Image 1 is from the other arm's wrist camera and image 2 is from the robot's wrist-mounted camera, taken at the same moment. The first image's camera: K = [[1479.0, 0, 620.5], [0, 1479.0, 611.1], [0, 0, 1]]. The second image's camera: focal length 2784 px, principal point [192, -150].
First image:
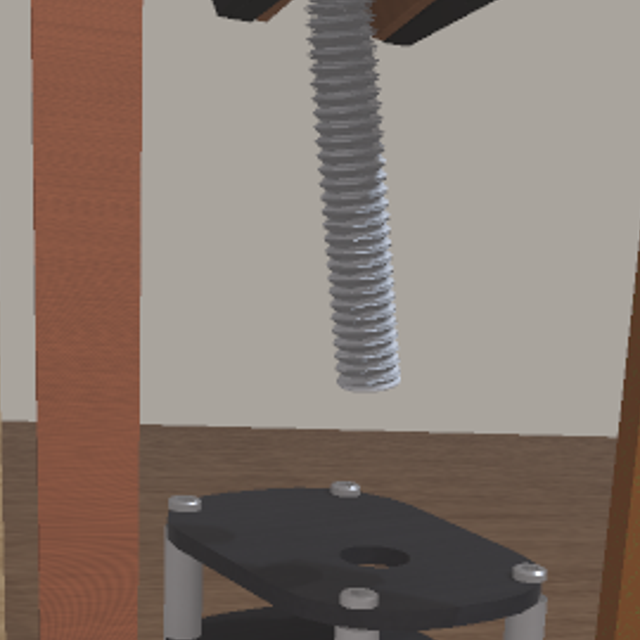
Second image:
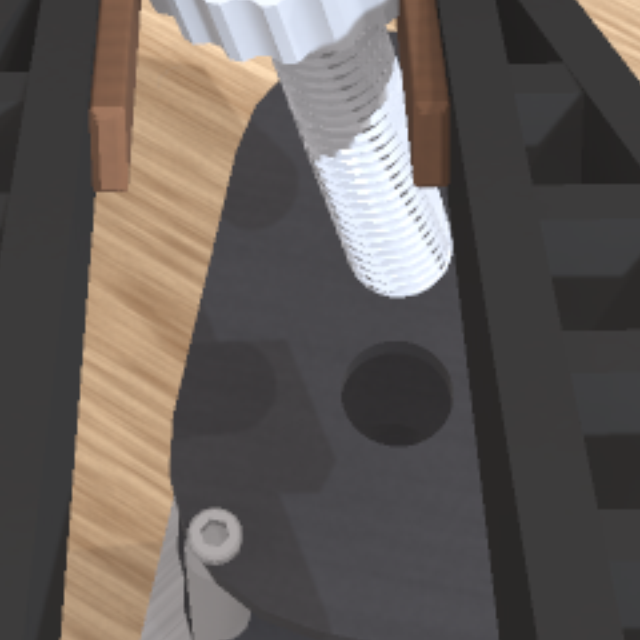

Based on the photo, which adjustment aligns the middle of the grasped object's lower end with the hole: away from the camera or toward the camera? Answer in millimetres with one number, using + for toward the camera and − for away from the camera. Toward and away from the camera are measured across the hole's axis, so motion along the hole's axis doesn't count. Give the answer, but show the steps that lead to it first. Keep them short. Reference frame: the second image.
The second image: bottom at [401, 251], hole at [397, 393]
The first image: bottom at [369, 383], hole at [374, 556]
Let g be the gap along the axis, d the offset away from the second image's camera, and s the offset to the right in the second image
s ≈ -0.5 mm
In the second image it looks 10.4 mm out along the axis: 0.38 g + 0.93 d = 10.4
In the first image it looks 21.0 mm out along the axis: 0.96 g + 0.22 d + 0.19 s = 21.0
Solving: g = 21.4 mm, d = 2.4 mm
=> 2.4
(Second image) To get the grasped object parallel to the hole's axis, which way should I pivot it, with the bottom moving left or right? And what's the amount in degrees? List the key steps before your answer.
Bottom at [401, 251]
30 mm back along its center line: [333, 56]
If it were straight, that would be at [415, 55]
The difference has a component of 81.4 px left
At about 15.3 px/mm, that's 81.4 / 15.3 = 5.3 mm
Its rear end leans asin(5.3 / 30) = 10° that way, so its bottom points right
=> left, 10°
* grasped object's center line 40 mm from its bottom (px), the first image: [341, 33]
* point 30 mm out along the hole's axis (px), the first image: [389, 317]
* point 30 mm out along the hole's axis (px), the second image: [409, 231]
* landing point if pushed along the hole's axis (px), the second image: [393, 364]
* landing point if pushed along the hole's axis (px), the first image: [359, 551]
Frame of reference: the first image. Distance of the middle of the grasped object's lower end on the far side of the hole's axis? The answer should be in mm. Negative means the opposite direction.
1.5
